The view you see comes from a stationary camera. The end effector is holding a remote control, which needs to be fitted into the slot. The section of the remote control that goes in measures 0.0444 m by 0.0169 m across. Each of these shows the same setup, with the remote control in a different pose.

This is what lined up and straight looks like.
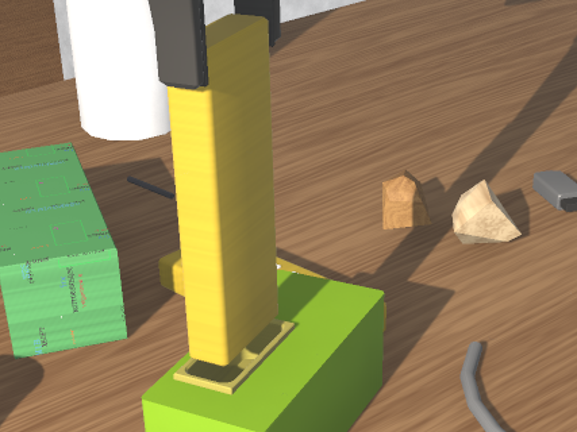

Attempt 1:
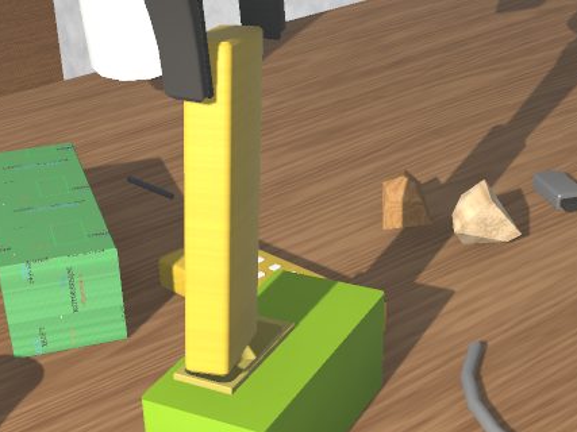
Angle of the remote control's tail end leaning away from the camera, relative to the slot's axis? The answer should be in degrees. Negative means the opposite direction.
7.7

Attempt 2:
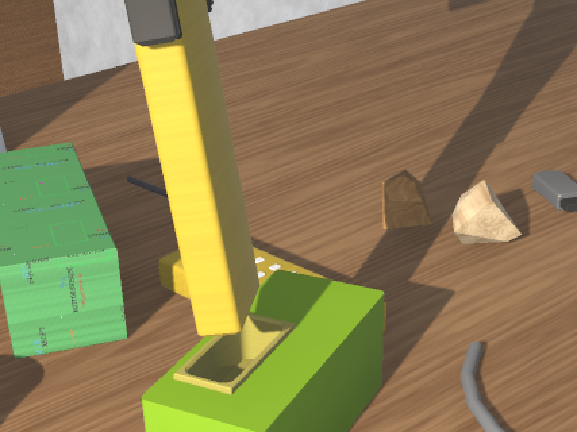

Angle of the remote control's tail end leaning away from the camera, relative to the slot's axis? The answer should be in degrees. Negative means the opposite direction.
6.1

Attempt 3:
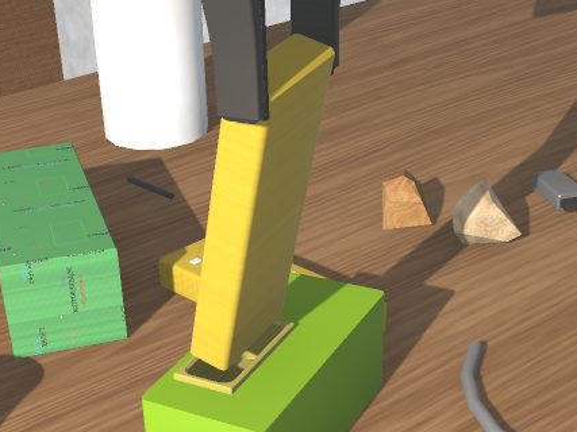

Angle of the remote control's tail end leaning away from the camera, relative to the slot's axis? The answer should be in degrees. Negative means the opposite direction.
-12.3

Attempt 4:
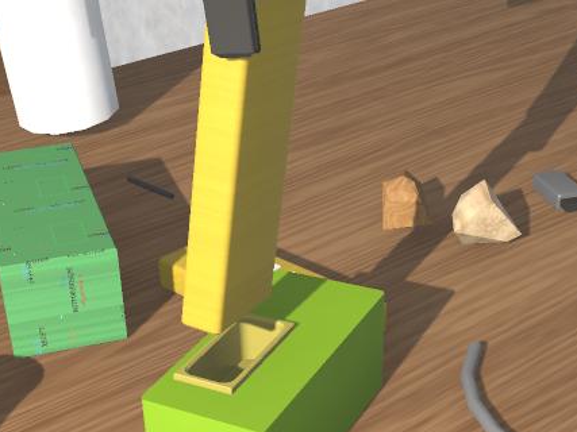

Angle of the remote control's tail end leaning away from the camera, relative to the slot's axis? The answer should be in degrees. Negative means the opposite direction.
3.4

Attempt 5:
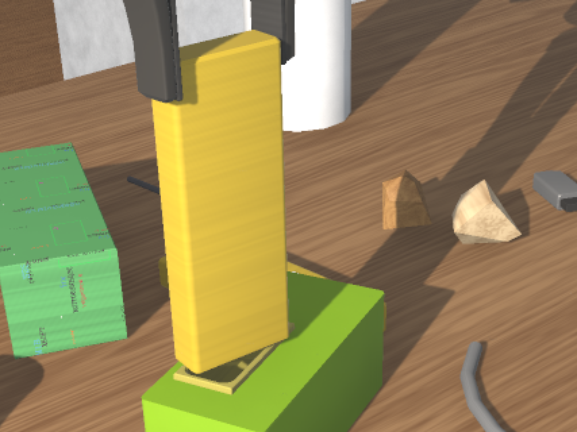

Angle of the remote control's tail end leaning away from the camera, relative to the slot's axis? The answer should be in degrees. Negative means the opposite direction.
0.0

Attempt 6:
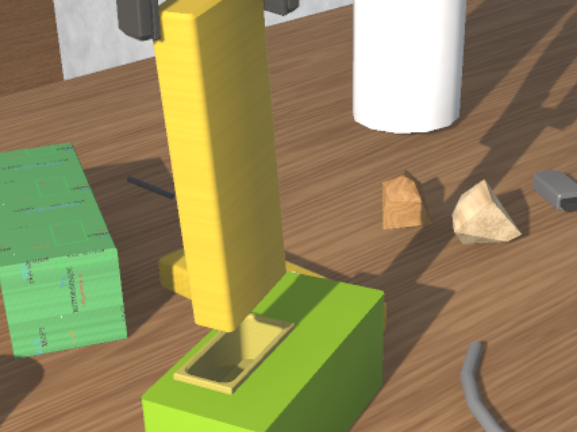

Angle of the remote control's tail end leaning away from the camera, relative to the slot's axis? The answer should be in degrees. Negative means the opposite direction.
-5.3
